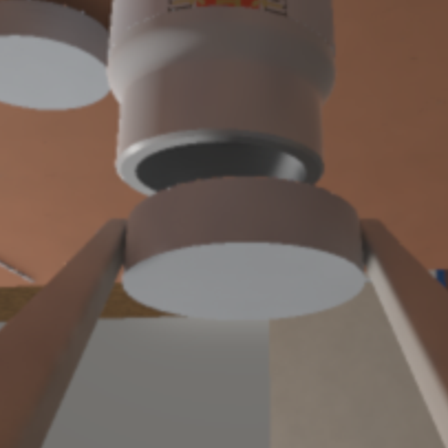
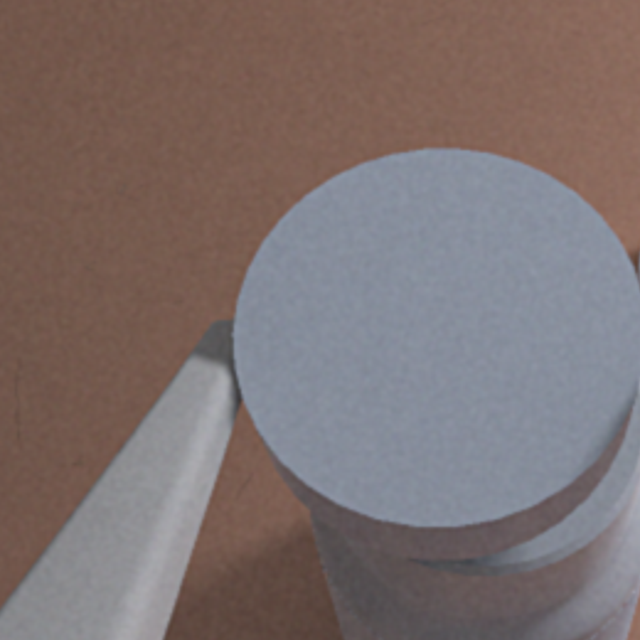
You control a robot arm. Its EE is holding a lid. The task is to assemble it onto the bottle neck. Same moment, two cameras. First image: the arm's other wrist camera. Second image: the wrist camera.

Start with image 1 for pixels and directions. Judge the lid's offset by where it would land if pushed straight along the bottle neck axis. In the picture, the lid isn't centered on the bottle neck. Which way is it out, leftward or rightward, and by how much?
Rightward, 5.4 mm
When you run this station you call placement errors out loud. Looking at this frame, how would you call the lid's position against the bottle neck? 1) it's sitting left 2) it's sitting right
2
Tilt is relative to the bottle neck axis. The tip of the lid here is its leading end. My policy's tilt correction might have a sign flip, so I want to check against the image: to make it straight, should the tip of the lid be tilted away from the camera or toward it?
The tip should be tilted toward the camera.
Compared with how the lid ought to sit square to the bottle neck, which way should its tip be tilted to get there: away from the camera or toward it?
Toward it
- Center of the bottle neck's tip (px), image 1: (220, 175)
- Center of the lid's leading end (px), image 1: (243, 227)
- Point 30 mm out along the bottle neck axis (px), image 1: (219, 302)
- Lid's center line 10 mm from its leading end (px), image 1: (243, 268)
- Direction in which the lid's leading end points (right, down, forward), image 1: [-0.01, -0.86, 0.52]
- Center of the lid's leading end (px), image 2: (442, 362)
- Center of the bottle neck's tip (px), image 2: (481, 403)
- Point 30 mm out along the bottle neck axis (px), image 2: (480, 289)
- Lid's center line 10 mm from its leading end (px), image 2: (439, 330)
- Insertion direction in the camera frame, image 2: [0.04, 0.68, 0.73]
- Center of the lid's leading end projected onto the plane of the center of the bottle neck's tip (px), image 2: (445, 407)
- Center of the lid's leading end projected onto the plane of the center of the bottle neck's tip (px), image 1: (243, 175)
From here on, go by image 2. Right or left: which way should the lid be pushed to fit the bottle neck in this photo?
It should be pushed to the right.
